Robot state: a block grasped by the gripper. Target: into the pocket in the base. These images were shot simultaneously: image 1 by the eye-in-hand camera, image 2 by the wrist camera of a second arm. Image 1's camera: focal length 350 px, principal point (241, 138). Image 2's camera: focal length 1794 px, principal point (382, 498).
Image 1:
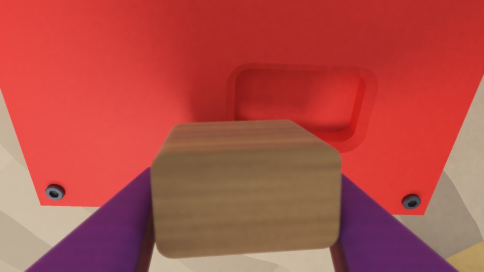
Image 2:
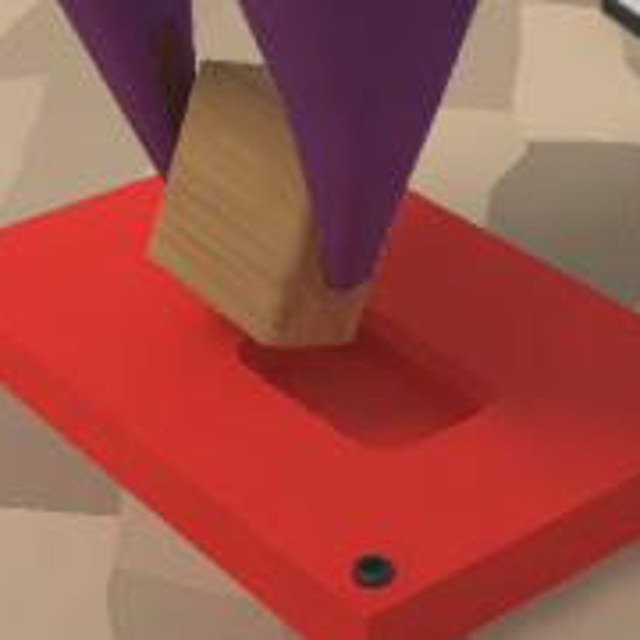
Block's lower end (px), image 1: (235, 157)
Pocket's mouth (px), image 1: (299, 111)
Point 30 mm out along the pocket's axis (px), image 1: (326, 197)
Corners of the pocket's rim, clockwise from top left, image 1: (235, 71), (372, 76), (354, 146), (233, 143)
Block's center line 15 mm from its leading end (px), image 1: (241, 178)
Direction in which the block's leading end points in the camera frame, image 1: [-0.09, -0.20, 0.98]
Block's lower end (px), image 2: (248, 297)
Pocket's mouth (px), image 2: (364, 373)
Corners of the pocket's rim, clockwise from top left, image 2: (241, 350), (348, 306), (492, 396), (381, 448)
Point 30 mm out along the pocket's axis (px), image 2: (361, 167)
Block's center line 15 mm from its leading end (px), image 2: (280, 193)
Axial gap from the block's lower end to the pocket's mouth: 8 mm
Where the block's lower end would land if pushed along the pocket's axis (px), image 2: (251, 348)
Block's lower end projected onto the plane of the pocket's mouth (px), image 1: (235, 138)
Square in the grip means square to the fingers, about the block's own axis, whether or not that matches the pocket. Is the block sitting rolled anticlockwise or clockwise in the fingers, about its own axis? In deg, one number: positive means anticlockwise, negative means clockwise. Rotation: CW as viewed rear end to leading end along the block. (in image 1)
1.0
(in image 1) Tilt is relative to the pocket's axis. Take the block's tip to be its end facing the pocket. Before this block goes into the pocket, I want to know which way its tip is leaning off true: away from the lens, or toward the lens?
Away from the lens
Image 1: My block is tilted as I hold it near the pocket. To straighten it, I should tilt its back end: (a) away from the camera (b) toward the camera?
a
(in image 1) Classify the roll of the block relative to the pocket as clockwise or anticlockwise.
Anticlockwise
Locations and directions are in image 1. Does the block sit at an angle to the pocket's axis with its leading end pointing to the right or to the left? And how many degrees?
8.1 degrees left
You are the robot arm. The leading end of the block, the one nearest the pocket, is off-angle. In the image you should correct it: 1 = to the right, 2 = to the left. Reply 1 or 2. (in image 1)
1
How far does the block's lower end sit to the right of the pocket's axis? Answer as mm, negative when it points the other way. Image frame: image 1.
-16
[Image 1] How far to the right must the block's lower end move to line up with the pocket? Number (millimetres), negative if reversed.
16
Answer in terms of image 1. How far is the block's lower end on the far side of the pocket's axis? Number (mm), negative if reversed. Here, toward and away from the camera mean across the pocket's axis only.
5
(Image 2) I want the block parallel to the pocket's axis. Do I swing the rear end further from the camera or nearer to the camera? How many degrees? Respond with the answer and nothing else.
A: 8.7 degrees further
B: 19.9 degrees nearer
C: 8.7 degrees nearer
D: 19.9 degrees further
C
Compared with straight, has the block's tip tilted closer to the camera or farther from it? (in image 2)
Closer to the camera.
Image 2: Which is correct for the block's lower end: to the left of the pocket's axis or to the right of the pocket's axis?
Left
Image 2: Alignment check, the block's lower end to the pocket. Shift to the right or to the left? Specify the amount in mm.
15 mm right
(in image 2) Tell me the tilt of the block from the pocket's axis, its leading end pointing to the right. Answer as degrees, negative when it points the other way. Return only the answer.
-18.8
